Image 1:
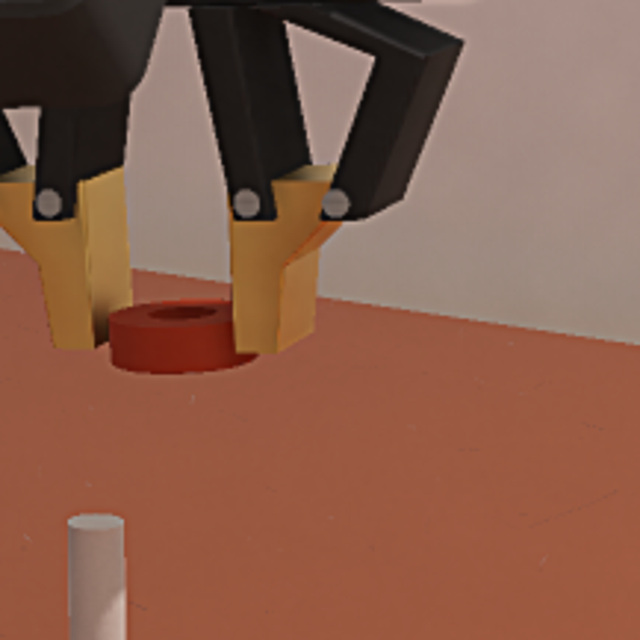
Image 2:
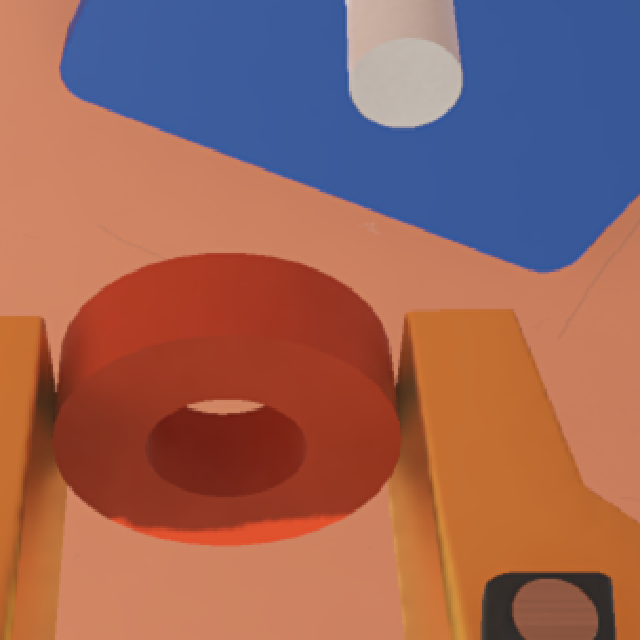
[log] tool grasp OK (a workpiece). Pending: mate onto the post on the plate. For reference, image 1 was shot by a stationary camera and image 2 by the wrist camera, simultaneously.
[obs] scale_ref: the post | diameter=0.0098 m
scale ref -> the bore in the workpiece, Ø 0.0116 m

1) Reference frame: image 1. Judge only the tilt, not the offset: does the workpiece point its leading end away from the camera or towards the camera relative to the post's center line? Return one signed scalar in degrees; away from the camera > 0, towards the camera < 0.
-1.9
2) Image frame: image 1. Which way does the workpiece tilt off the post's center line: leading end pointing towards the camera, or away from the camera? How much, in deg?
1.9° towards
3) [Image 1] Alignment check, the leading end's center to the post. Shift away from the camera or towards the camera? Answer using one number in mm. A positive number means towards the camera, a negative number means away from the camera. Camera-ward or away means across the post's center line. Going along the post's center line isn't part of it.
0
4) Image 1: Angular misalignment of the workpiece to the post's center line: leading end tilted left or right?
Right
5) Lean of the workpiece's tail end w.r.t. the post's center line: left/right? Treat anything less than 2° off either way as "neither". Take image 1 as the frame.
Left
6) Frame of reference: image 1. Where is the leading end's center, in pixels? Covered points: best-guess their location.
(184,359)
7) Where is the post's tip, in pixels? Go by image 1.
(95,521)
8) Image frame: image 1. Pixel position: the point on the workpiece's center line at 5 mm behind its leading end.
(183,330)
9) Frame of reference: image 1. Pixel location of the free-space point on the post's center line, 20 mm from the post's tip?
(94,408)
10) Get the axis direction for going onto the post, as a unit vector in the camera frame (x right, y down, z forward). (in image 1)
[0.02, 0.99, 0.16]
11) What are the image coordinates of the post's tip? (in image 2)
(405,84)
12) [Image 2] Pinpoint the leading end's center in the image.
(224,365)
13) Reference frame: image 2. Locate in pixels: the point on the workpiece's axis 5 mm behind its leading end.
(225,418)
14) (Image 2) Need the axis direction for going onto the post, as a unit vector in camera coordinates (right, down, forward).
[0.07, -0.71, 0.70]
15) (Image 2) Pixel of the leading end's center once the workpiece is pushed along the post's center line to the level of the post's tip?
(239,128)
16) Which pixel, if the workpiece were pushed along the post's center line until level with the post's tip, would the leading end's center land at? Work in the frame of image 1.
(186,522)
